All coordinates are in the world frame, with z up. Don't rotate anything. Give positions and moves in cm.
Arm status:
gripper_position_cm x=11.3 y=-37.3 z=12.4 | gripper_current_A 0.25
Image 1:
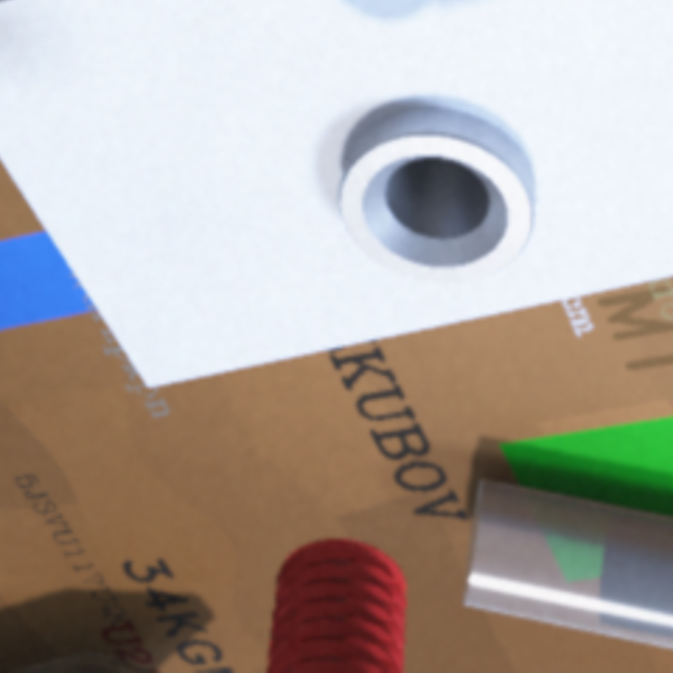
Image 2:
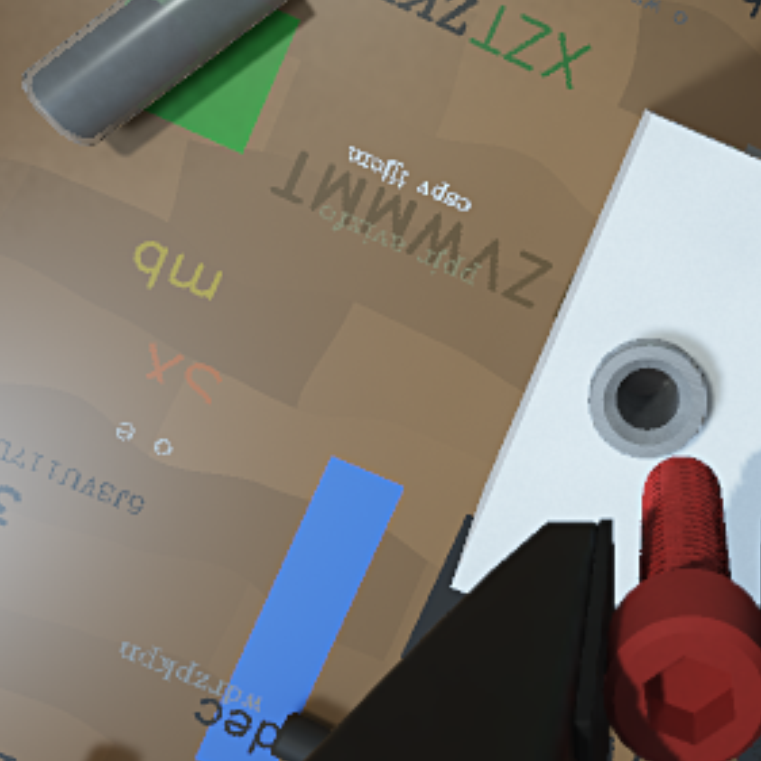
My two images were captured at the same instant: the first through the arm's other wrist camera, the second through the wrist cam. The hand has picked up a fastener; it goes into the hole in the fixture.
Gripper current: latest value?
0.25 A

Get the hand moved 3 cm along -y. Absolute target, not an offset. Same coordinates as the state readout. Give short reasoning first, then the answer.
Now at x=11.3 y=-37.3 z=12.4
Move by x=0.0 y=-3.0 z=0.0
x: 11.3 + 0.0 = 11.3
y: -37.3 - 3.0 = -40.3
z: 12.4 + 0.0 = 12.4
Final answer: x=11.3 y=-40.3 z=12.4
